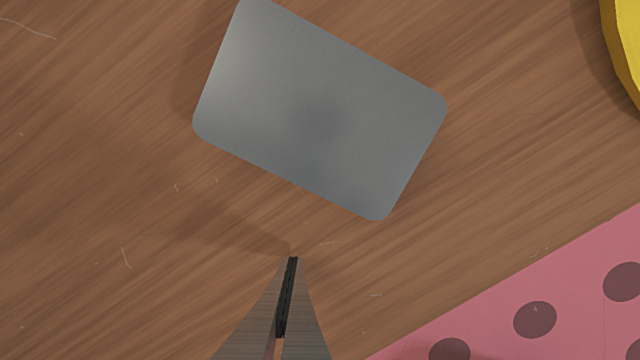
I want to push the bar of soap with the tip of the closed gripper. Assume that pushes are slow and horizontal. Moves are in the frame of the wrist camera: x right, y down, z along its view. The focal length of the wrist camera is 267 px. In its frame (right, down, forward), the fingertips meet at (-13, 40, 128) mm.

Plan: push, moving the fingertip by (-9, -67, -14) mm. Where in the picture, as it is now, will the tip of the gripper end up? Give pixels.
(268, 115)

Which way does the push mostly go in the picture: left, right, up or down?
up

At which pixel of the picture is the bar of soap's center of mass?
(319, 117)

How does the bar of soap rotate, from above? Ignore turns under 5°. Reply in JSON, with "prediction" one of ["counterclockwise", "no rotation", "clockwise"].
{"prediction": "clockwise"}
